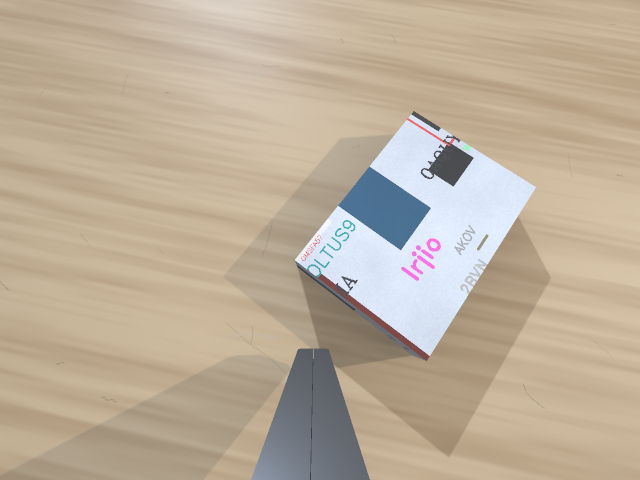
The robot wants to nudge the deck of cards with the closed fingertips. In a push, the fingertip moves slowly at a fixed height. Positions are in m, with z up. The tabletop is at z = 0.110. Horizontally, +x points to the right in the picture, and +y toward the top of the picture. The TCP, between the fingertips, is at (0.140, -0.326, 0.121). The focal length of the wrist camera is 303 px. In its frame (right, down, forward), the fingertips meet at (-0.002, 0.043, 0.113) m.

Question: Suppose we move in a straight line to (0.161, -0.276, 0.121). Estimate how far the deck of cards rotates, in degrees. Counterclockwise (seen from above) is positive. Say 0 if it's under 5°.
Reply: -18

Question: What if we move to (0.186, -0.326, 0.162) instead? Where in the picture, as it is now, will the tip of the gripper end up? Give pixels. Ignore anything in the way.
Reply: (498, 373)

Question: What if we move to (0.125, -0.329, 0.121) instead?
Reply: (272, 361)
